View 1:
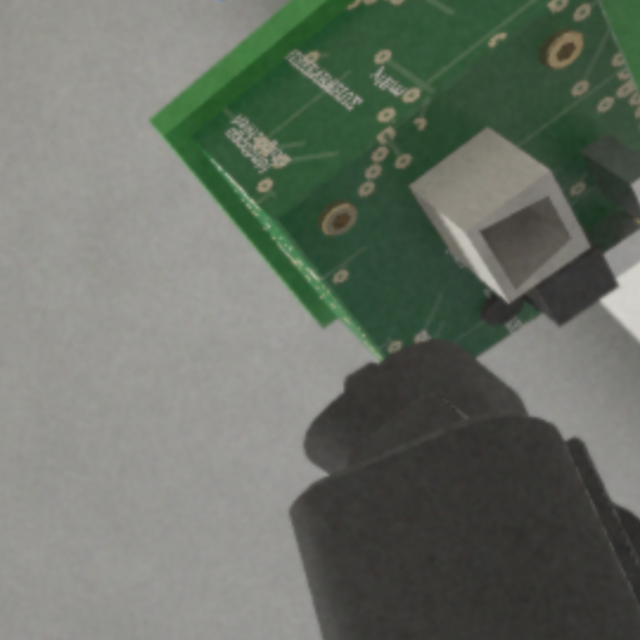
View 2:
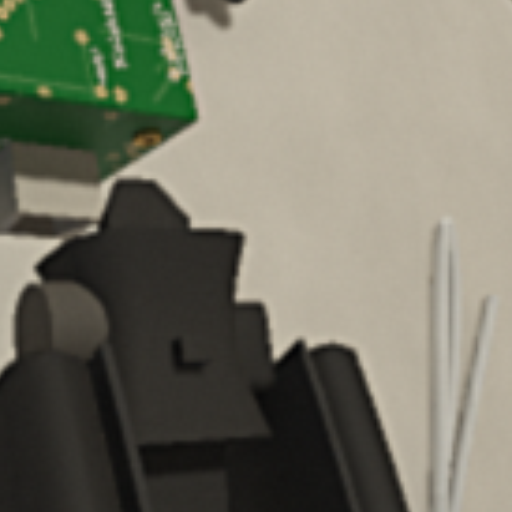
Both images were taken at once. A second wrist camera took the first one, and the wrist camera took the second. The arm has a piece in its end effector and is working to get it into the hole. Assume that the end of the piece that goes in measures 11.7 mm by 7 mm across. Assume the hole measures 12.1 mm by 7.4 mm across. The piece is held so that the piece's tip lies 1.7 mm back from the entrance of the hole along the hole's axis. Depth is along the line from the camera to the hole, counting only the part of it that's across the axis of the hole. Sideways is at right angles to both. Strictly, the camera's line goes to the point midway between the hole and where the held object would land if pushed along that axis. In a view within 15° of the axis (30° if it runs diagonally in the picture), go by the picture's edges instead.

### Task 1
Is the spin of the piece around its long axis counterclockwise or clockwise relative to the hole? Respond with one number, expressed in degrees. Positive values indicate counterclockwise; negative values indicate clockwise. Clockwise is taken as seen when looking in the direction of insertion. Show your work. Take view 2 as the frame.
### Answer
Across its tip, its midline runs from (111, 182) to (146, 183)
Matched to the hole, that would run from (113, 181) to (144, 184)
So it's rolled about 9° counterclockwise
So: 9
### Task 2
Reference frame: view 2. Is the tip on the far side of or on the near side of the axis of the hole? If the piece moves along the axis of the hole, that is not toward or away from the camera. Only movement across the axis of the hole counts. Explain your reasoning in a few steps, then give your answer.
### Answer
View 2: tip at (129, 182), hole at (44, 226)
View 1: tip at (367, 376), hole at (528, 239)
Let g be the gap along the axis, d the offset away from view 2's camera, and s the offset to the right in view 2
s ≈ 12.1 mm
In view 2 it looks -3.9 mm out along the axis: 0.95 g + 0.3 d - 0.01 s = -3.9
In view 1 it looks 21.4 mm across the axis (down is positive): -0.91 d + 0.42 s = 21.4
Solving: g = 1.7 mm, d = -17.9 mm
So: Near side
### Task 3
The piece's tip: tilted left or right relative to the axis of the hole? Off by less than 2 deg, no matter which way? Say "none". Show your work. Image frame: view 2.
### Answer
Tip at (129, 182)
30 mm back along its center line: (160, 430)
If it were straight, that would be at (158, 430)
The difference has a component of 2.0 px right
At about 8.37 px/mm, that's 2.0 / 8.37 = 0.2 mm
Its rear end leans asin(0.2 / 30) = 0° that way
So: none
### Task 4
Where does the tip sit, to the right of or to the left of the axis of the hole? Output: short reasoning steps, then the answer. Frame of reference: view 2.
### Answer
Tip at (129, 182), hole at (44, 226)
Gap along the axis ≈ 1.7 mm
Pushed straight in, it lands at (127, 170)
Its miss has a component of 89.3 px right
Scale that way ≈ 7.41 px/mm
Offset = 89.3 / 7.41 = 12.1 mm
So: Right
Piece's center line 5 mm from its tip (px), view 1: (393, 404)
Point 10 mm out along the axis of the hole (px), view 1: (595, 291)
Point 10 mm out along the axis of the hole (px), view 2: (52, 296)
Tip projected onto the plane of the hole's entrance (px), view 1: (359, 367)
